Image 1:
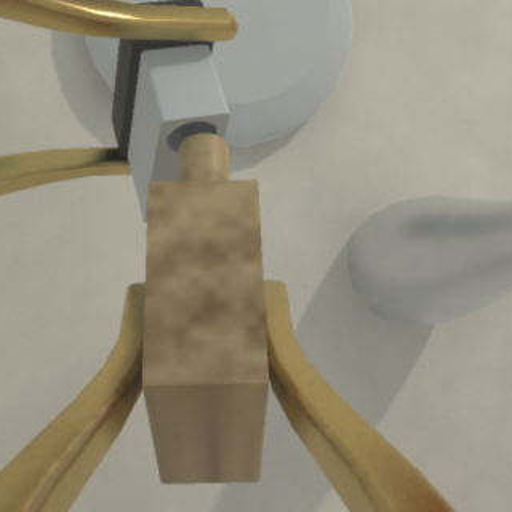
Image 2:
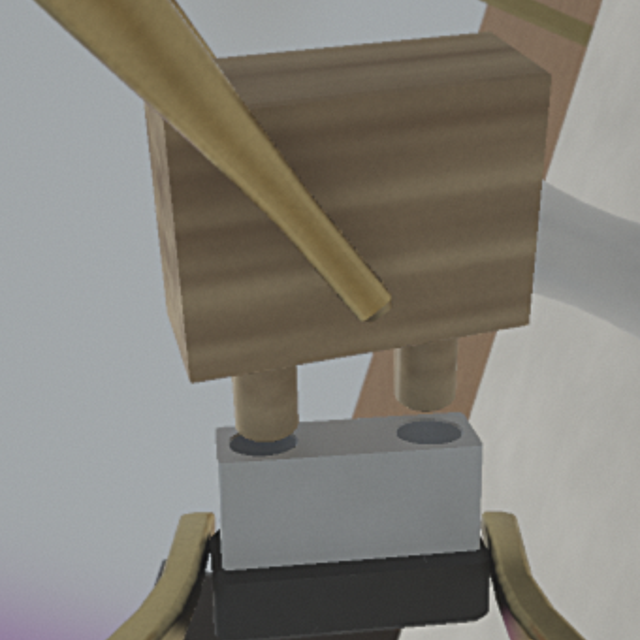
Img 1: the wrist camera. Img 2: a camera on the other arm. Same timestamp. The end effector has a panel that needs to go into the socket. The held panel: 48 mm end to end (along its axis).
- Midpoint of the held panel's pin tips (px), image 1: (205, 180)
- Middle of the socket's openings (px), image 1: (183, 171)
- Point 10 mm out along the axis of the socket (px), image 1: (197, 218)
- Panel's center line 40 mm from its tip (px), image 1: (207, 389)
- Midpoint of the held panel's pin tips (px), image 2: (347, 411)
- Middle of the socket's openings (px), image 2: (346, 436)
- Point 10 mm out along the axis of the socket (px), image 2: (345, 366)
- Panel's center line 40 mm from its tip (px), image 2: (344, 136)
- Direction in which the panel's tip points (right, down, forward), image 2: [0.00, 0.85, 0.53]
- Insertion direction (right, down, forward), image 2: [0.01, 0.95, 0.31]
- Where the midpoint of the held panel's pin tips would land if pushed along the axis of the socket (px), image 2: (347, 426)
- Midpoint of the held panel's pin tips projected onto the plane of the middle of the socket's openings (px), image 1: (202, 170)

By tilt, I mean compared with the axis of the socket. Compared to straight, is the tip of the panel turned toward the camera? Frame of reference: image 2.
No

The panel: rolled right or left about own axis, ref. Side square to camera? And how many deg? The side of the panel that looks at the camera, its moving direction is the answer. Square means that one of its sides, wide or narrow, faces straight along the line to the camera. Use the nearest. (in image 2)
Right, 17°

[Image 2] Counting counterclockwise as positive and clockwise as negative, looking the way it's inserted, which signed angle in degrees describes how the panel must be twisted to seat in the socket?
-9°

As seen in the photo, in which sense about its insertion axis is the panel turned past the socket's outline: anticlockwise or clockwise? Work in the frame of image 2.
anticlockwise

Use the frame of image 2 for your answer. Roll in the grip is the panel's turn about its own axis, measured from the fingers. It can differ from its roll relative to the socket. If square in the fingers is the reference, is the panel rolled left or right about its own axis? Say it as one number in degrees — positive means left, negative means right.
0

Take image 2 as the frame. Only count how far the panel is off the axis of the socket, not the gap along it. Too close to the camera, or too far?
Too far.

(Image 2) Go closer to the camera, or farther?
Closer.
